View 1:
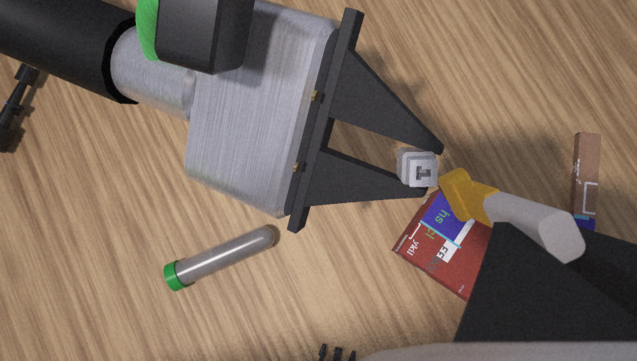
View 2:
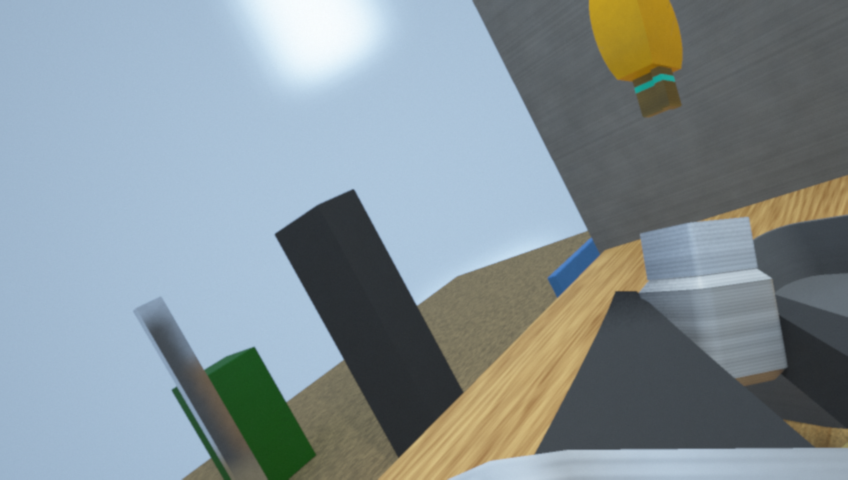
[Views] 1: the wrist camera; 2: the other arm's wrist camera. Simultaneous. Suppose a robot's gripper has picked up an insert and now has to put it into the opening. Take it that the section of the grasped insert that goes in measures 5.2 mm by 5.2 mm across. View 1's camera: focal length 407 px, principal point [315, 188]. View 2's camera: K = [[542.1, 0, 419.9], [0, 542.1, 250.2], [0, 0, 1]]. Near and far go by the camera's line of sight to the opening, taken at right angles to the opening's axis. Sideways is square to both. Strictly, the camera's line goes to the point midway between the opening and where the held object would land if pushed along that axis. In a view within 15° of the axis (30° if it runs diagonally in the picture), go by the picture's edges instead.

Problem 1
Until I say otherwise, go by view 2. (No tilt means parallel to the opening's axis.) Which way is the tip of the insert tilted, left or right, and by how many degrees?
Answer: Right, 5.7 degrees

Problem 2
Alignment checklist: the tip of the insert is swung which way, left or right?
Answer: right

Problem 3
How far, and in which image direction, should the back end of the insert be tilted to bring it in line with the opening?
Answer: 5.7° to the right

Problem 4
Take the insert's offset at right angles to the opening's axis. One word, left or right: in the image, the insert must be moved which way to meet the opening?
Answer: right

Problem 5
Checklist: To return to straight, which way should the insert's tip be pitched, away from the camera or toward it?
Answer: The tip should be pitched 5.6° toward the camera.

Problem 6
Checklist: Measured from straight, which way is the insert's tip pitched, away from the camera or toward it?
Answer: The tip is pitched 5.6° away from the camera.

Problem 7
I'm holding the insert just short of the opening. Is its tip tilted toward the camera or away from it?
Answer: Away from the camera.

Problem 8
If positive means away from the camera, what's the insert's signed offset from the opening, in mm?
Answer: +3.7 mm

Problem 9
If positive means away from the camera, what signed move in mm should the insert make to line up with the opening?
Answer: -3.7 mm

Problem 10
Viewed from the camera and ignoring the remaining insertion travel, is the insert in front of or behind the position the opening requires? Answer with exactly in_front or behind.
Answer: behind
